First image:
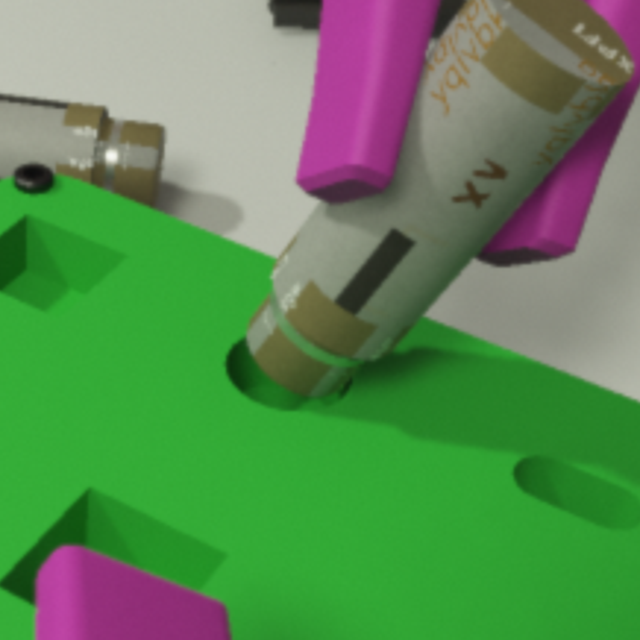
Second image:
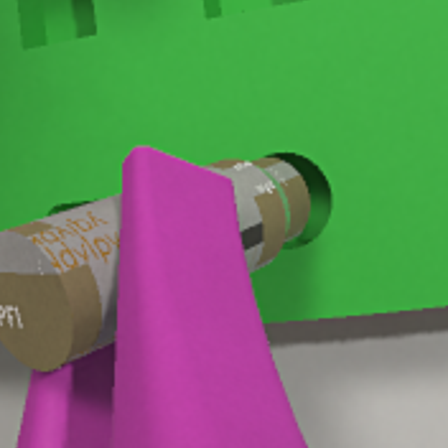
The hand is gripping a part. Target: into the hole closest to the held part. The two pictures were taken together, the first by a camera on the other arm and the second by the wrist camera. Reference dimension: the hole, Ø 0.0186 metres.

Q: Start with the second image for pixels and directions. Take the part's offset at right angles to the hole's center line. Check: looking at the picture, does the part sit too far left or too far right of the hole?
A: Too far left
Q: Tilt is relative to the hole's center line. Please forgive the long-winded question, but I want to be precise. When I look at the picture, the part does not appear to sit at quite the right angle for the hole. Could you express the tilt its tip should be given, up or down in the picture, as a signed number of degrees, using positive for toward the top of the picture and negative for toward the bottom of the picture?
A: -10°
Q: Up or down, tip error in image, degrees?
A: Up 10°
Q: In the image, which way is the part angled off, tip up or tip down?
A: Tip up
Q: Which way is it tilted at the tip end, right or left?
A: right
